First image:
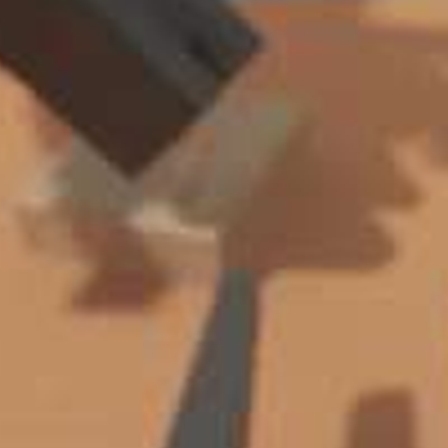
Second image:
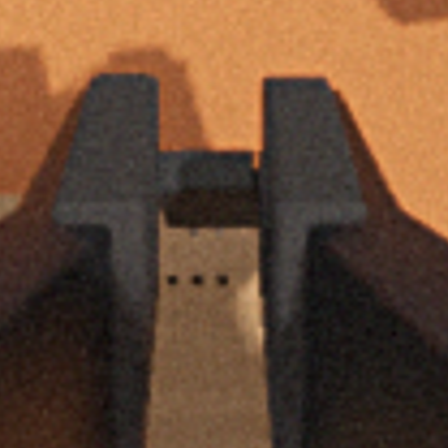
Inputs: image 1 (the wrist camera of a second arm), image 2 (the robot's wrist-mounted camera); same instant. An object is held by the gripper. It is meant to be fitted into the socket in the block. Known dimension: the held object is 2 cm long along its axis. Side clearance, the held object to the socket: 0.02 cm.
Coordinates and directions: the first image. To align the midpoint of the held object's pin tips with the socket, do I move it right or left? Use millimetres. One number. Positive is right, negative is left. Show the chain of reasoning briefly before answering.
Bottom at [193, 164], socket at [188, 192]
Gap along the axis ≈ 7.0 mm
Pushed straight in, it lands at [198, 202]
Its miss has a component of 8.0 px right
Scale that way ≈ 6.3 px/mm
Offset = 8.0 / 6.3 = 1.3 mm
=> -1.3

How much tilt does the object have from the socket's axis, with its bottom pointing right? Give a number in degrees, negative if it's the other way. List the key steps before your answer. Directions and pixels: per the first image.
Bottom at [193, 164]
10 mm back along its center line: [184, 105]
If it were straight, that would be at [186, 108]
The difference has a component of 1.8 px left
At about 6.71 px/mm, that's 1.8 / 6.71 = 0.3 mm
Its tail end leans asin(0.3 / 10) = 2° that way, so its bottom points right
=> 2

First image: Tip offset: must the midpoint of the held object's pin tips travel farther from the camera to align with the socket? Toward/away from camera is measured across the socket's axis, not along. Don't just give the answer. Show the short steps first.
The first image: bottom at [193, 164], socket at [188, 192]
The second image: bottom at [219, 232], socket at [197, 280]
Let g be the gap along the axis, d the offset away from the first image's camera, and s the offset to the right in the first image
s ≈ 1.3 mm
In the first image it looks 4.1 mm out along the axis: 0.83 g + 0.56 d = 4.1
In the second image it looks 2.0 mm across the axis (right is positive): -0.86 d - 0.5 s = 2.0
Solving: g = 7.0 mm, d = -3.1 mm
=> yes

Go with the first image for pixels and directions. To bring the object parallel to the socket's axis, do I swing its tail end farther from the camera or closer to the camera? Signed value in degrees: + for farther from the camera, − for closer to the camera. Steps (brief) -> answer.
If it were straight, the object would be seen about 57° from end-on
It's seen about 64° from end-on
Its tail end leans 64 - 57 = 7° farther from the camera, so its bottom points closer to the camera
=> -7
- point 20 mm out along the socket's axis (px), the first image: [174, 82]
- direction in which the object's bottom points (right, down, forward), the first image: [0.06, 0.85, 0.52]
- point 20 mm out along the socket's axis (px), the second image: [199, 209]
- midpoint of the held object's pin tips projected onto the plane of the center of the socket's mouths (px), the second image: [217, 255]
